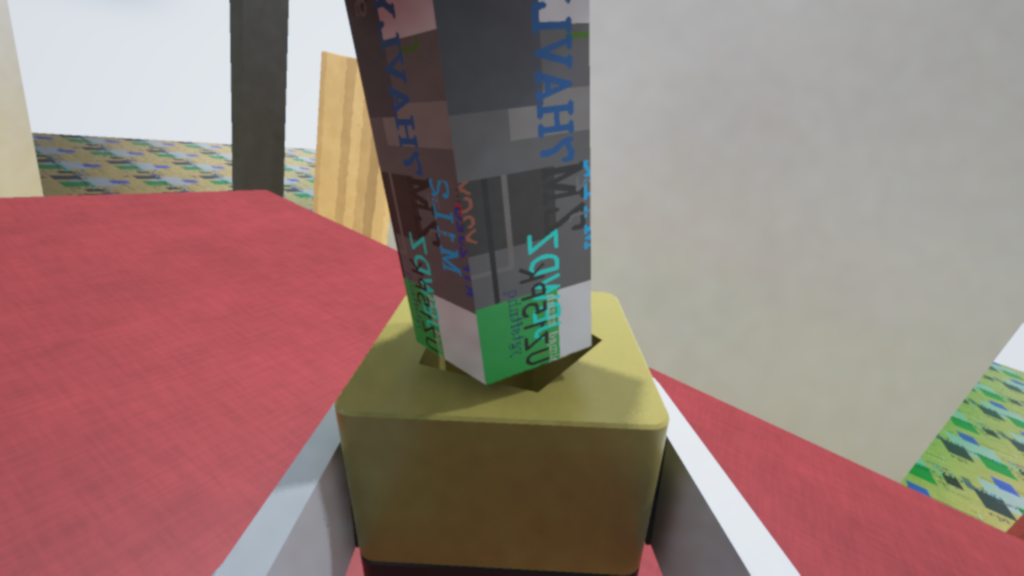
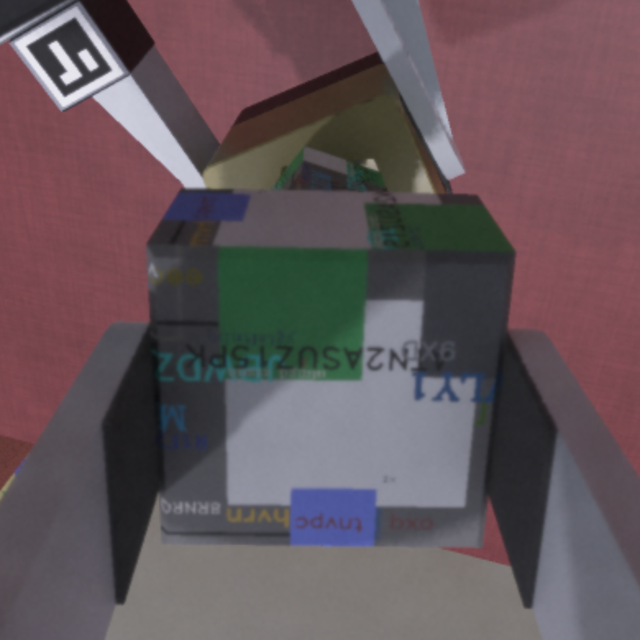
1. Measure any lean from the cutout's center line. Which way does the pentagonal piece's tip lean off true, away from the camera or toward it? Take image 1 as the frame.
Away
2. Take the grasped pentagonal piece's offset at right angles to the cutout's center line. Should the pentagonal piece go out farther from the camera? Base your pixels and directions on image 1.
Yes
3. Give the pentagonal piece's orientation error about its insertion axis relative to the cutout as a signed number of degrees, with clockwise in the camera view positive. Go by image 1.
26°
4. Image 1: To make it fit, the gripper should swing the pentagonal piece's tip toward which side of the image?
Left
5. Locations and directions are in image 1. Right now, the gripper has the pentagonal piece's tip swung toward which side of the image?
Right
